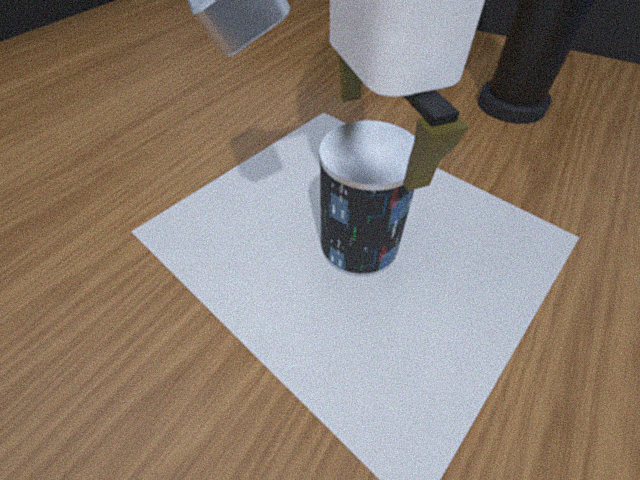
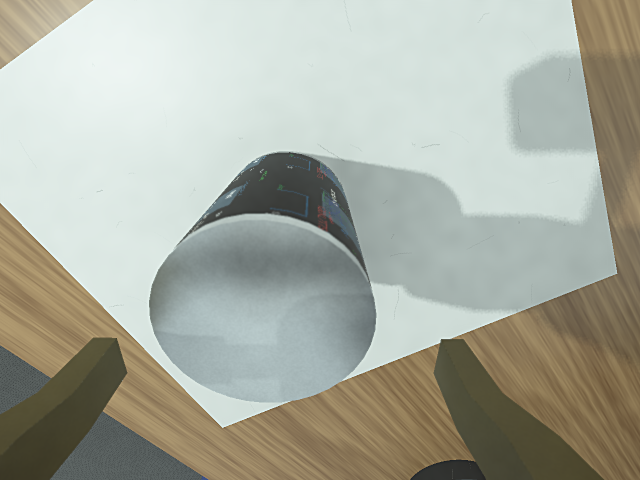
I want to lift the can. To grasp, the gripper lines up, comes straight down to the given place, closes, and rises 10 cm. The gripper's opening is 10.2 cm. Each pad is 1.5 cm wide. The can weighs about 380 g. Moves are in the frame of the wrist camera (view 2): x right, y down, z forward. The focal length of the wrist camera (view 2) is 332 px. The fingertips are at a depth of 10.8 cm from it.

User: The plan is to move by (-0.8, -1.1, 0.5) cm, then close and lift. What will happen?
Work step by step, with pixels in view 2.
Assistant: Open fingertips: (109, 318) and (409, 319)
Their height above the table: 10.6 cm
Way in: clear.
The fingers overlap it by 0.4 cm from their tips.
Width at the pads: 7.3 cm
Once gripped, the pads press on it head-on.
Weight: about 380 g
Center of mass: (280, 249), 0.2 cm horizontally from the middle of where it's gripped
The pads can hold that.
Answer: It's held firmly, and lifts cleanly.
